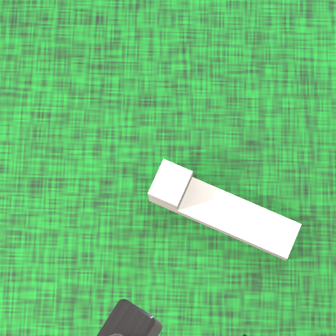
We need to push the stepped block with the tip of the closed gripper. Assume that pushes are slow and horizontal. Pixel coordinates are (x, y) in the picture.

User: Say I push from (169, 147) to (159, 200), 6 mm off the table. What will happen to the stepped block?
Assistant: It slides, and turns counterclockwise by about 25° (seen from above).
